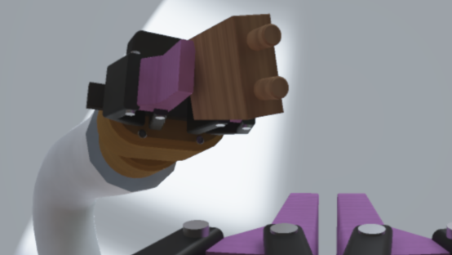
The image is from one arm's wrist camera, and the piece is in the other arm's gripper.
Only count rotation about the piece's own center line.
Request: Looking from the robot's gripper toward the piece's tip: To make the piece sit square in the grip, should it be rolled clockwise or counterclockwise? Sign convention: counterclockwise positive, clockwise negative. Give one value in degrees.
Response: +16
